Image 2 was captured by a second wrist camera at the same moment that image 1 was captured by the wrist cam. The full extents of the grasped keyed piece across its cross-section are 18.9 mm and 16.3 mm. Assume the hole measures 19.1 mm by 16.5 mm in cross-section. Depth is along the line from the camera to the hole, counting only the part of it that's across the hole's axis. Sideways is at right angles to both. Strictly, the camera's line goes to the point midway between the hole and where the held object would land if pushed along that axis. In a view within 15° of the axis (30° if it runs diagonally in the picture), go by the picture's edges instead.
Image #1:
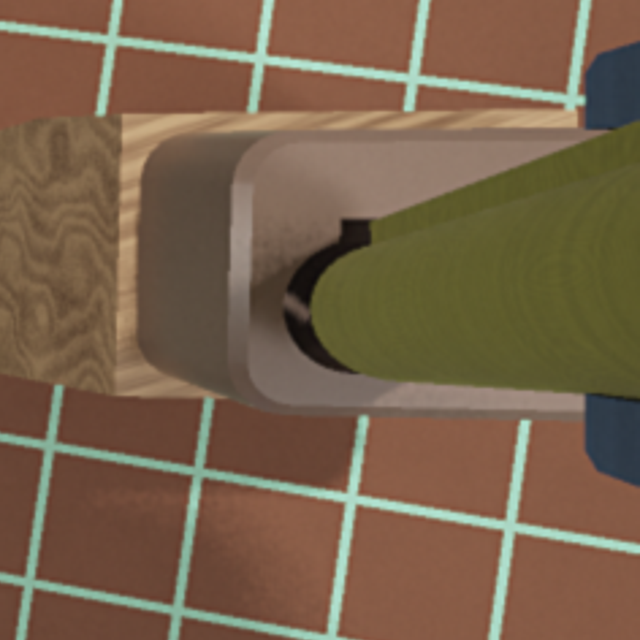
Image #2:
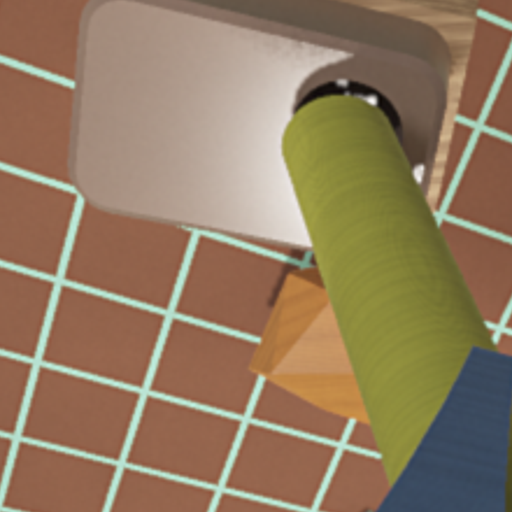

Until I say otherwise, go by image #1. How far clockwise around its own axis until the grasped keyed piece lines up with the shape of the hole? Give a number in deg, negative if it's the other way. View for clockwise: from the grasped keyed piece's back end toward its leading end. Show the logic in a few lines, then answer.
Across its leading end, its midline runs from (391, 239) to (396, 386)
Matched to the hole, that would run from (391, 239) to (396, 386)
So it's rolled about 0°
Final answer: 0
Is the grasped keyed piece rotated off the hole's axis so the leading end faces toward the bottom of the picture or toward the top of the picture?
down
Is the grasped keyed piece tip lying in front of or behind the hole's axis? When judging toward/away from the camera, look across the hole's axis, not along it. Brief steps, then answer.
Image #1: leading end at (394, 312), hole at (357, 307)
Image #2: leading end at (337, 141), hole at (348, 132)
Let g be the gap along the axis, d the offset away from image #1's camera, and s the offset downward in image #1
s ≈ -0.2 mm
In image #1 it looks 3.5 mm out along the axis: 0.51 g + 0.86 d = 3.5
In image #2 it looks -1.0 mm across the axis (right is positive): -1.0 d + 0.05 s = -1.0
Solving: g = 5.2 mm, d = 1.0 mm
Final answer: behind
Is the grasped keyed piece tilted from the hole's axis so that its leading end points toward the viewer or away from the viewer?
away
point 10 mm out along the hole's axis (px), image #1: (412, 318)
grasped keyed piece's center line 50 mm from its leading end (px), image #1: (549, 294)
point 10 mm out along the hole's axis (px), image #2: (340, 153)
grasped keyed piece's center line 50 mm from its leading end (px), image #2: (422, 351)
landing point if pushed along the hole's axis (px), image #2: (341, 131)
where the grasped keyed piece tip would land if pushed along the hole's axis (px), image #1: (366, 307)
